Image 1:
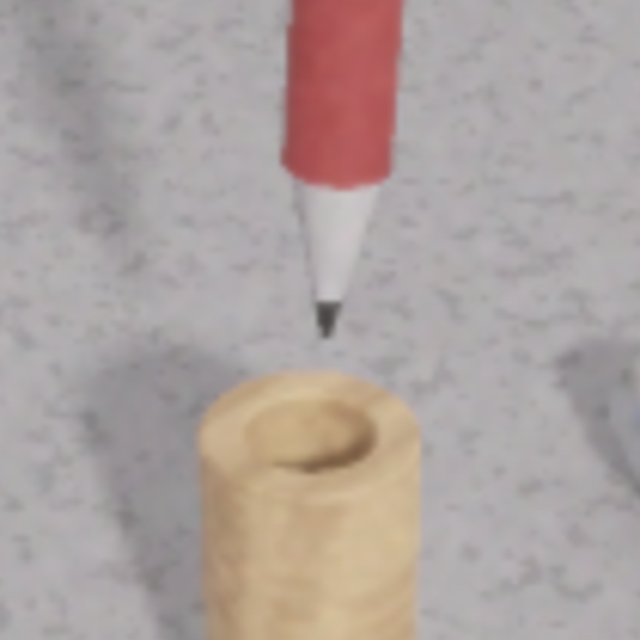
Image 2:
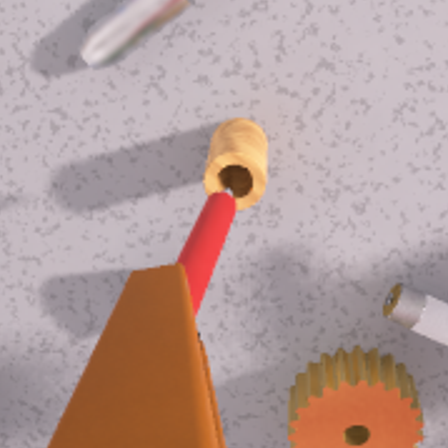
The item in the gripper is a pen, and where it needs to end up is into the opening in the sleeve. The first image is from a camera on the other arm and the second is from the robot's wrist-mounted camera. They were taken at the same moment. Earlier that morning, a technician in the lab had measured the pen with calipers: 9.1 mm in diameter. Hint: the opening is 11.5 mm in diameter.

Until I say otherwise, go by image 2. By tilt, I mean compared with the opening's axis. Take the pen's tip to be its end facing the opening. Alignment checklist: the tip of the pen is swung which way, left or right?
right

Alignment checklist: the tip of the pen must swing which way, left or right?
left

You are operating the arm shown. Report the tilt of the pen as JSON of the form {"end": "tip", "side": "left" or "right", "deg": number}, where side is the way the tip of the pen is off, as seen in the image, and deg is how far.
{"end": "tip", "side": "right", "deg": 6}

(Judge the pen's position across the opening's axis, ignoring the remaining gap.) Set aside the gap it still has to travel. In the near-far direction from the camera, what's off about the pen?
It's too near the camera.

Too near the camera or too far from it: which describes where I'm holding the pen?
Too near the camera.

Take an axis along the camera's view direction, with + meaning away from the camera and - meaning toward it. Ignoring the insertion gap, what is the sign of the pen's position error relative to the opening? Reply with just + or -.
-

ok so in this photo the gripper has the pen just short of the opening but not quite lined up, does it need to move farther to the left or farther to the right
farther to the right

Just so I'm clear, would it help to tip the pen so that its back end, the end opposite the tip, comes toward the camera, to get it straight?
No

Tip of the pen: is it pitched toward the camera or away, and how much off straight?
Away, 2°
